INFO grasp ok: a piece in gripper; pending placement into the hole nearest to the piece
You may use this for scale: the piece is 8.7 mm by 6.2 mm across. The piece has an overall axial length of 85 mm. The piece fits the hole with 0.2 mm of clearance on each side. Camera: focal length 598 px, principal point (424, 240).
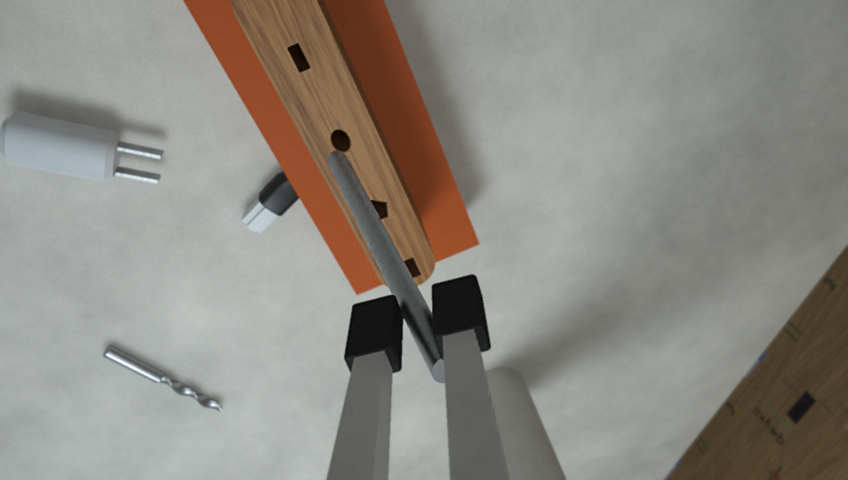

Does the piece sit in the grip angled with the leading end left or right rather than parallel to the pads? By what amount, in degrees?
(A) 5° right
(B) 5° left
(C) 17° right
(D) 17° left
D
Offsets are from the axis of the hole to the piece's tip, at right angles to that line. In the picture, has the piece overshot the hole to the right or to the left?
It has overshot to the left.
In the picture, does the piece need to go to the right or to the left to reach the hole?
It needs to go to the right.
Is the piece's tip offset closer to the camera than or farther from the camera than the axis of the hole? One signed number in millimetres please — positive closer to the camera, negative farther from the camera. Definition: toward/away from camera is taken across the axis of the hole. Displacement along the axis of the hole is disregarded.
9.5
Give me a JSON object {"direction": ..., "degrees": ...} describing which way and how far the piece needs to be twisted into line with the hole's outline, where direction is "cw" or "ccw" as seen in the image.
{"direction": "ccw", "degrees": 5}
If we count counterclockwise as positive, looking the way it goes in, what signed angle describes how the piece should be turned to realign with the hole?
5°
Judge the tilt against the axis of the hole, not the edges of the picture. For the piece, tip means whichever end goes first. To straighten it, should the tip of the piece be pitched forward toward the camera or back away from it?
The tip should be pitched back away from the camera.
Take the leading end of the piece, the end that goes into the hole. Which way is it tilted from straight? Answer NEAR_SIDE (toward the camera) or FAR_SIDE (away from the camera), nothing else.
NEAR_SIDE
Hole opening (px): (340, 141)
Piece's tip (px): (338, 162)
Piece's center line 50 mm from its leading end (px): (390, 263)
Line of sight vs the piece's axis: 34°
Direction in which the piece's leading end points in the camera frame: [-0.36, -0.59, 0.72]
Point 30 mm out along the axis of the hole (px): (346, 178)
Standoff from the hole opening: 36.8 mm
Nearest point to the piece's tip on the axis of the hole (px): (348, 188)
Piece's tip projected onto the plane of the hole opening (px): (331, 117)
